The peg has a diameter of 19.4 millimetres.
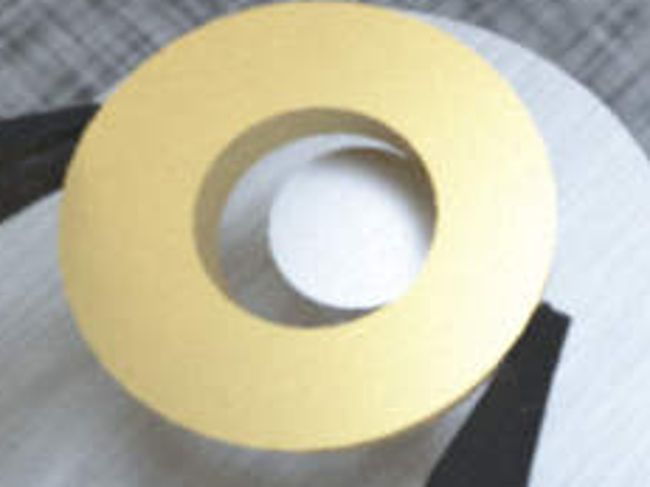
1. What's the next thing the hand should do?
Shift the held collar 3.0 mm toward the top of the picture. Then guide it straight on.
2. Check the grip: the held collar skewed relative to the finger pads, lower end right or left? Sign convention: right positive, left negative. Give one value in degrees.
0
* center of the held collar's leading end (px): (333, 235)
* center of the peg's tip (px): (359, 225)
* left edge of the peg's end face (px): (269, 220)
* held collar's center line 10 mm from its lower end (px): (319, 216)
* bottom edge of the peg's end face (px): (350, 307)
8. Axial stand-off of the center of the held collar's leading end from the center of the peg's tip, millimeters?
Can't tell exactly when looking along the axis: probably 0 to 17 mm. A side view would settle it.
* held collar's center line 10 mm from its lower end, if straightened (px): (319, 216)
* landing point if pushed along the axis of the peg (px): (344, 250)
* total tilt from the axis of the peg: 0 deg
